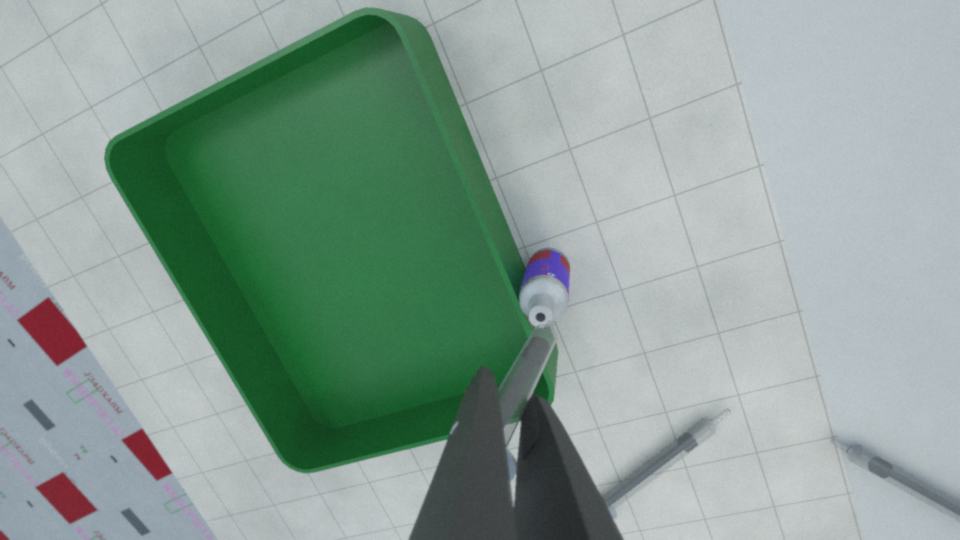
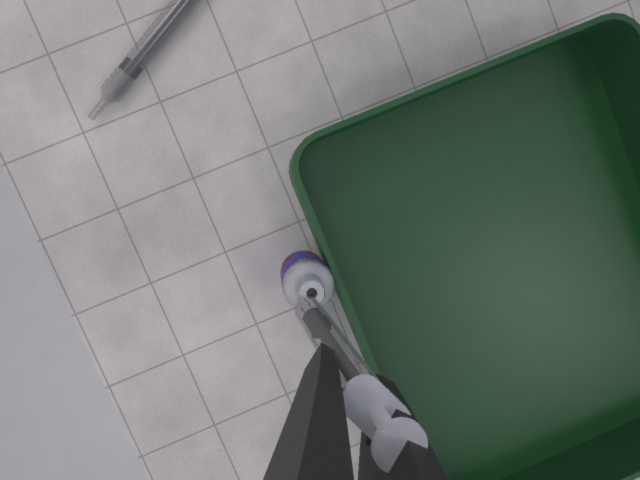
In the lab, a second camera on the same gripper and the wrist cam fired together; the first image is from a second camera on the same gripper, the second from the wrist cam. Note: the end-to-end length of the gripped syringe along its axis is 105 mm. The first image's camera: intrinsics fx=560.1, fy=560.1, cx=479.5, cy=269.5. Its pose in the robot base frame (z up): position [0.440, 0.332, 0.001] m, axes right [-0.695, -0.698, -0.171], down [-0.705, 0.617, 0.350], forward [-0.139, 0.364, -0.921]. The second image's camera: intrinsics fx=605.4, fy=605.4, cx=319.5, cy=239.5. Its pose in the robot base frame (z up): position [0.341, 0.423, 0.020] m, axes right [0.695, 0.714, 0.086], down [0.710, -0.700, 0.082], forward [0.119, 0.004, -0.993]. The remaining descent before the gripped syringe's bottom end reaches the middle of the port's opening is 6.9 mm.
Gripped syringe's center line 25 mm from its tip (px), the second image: [315, 320]

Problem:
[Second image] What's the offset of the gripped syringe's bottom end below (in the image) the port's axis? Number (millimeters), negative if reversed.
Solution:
0.8

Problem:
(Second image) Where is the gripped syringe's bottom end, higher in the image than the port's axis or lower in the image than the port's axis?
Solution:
Lower
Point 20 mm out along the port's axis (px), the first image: [536, 340]
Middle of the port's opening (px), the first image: [540, 317]
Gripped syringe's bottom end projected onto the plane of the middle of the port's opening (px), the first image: [551, 316]

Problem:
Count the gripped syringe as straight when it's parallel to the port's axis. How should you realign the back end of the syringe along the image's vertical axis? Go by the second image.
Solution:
Tilt it up
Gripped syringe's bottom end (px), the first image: [551, 323]

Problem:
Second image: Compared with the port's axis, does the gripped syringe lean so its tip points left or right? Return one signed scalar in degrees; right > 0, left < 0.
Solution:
-7

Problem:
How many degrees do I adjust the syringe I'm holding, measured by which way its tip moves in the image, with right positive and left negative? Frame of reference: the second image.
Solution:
7°
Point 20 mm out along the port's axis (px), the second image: [316, 303]
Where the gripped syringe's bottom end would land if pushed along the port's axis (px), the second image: [299, 295]
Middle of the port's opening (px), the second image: [311, 293]
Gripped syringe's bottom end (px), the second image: [300, 299]
